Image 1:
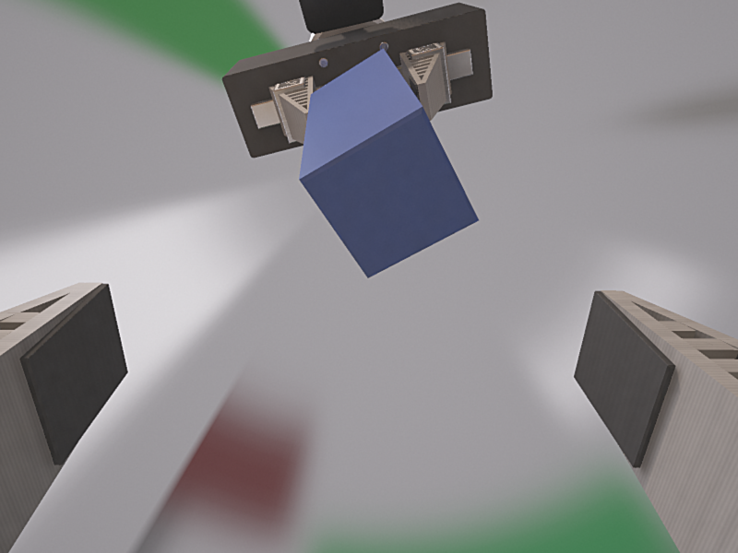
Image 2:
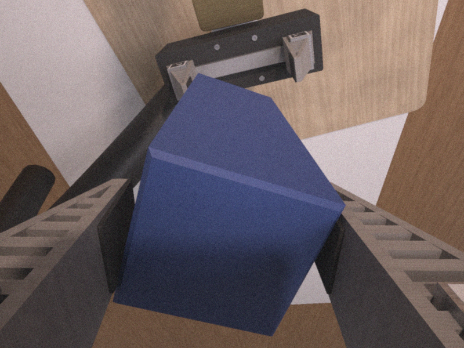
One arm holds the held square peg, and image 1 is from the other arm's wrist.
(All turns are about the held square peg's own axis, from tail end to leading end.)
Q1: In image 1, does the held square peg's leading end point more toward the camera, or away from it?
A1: toward
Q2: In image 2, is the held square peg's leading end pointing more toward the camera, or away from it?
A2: away
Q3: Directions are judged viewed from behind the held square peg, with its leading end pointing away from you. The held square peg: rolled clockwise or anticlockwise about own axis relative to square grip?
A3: clockwise
